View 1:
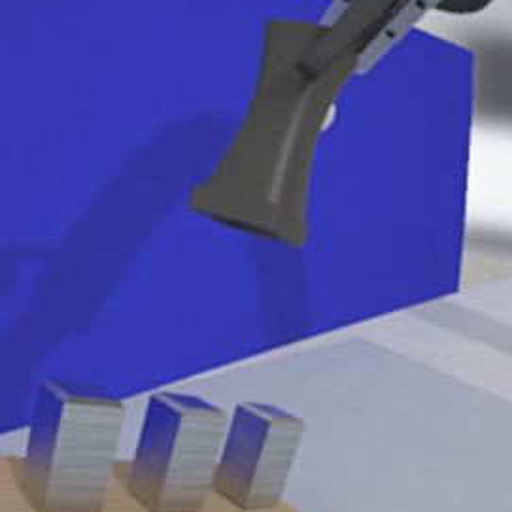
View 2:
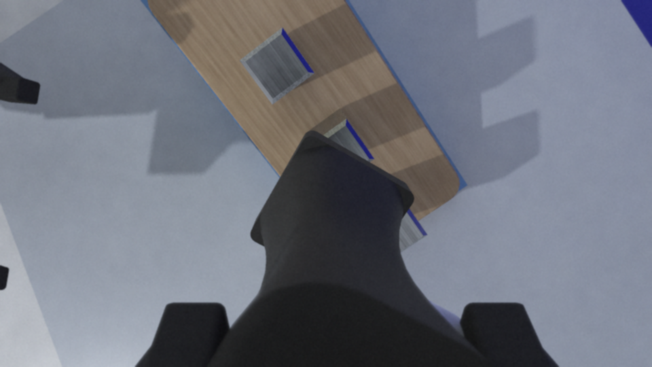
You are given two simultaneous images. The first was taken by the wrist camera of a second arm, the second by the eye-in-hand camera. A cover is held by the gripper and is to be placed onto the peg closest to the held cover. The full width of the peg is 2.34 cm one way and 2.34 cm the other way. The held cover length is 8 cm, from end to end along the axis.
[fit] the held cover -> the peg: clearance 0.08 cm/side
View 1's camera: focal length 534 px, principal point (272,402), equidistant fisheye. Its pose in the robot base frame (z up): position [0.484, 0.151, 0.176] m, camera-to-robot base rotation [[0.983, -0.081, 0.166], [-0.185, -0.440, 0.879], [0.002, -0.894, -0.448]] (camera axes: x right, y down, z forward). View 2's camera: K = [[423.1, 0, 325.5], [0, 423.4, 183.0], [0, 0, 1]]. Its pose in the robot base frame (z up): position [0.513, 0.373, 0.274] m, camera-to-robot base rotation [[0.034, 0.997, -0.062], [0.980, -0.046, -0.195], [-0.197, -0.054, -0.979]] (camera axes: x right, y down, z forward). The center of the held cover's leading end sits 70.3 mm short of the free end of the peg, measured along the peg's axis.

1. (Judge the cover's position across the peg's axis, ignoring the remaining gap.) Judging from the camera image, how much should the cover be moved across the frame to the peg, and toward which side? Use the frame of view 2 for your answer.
8.1 mm toward the right
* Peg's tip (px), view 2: (340,154)

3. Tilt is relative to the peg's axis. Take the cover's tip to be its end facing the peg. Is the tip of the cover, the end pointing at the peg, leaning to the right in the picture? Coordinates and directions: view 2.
Yes

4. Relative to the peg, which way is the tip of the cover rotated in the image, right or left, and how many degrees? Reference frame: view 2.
Right, 2 degrees
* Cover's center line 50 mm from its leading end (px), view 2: (333,296)
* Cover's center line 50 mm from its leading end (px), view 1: (288,108)
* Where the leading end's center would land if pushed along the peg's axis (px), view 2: (322,155)
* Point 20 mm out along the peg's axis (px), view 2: (343,165)
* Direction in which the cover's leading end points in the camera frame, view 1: [-0.31, 0.93, 0.20]
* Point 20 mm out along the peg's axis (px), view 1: (205,353)

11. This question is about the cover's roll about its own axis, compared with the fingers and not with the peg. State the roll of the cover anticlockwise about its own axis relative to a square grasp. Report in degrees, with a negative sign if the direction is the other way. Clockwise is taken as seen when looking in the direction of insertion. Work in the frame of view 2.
-30
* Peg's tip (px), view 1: (191,401)
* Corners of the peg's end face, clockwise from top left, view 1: (158,391), (195,395), (224,411), (185,407)

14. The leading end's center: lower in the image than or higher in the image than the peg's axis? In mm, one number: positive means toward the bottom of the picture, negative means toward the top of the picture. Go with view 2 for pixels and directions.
0.3
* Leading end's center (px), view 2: (330,206)
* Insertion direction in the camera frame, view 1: [-0.30, 0.94, 0.16]
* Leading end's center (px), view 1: (246,228)

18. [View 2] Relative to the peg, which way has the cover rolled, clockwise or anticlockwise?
Anticlockwise
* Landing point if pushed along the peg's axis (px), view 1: (192,406)

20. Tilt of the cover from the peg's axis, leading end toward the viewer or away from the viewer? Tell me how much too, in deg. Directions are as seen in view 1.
Away, 2 degrees

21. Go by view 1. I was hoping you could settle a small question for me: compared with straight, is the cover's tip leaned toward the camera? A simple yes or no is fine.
No
